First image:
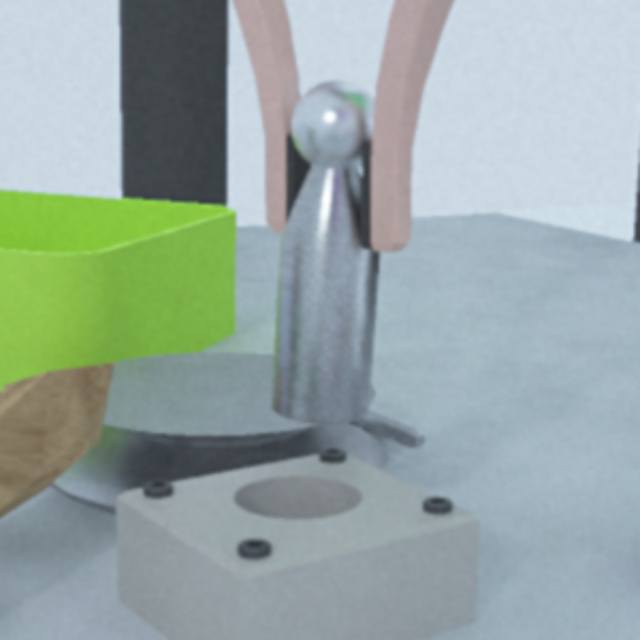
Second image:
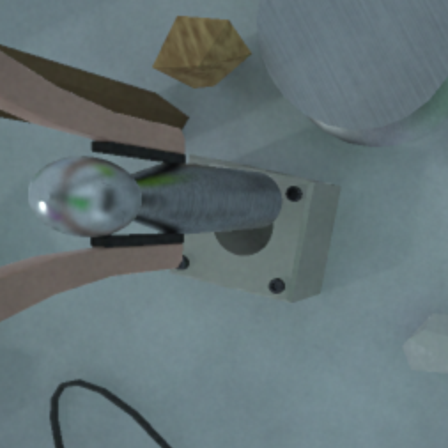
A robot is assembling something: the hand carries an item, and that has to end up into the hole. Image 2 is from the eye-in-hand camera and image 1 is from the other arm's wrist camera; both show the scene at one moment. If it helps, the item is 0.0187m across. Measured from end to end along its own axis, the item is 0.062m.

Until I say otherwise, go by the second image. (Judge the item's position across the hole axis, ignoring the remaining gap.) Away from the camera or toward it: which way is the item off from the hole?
toward

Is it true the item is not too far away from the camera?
Yes

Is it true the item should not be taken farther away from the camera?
No

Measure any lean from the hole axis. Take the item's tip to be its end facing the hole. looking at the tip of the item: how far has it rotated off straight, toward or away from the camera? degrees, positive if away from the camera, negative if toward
+2°

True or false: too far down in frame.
False
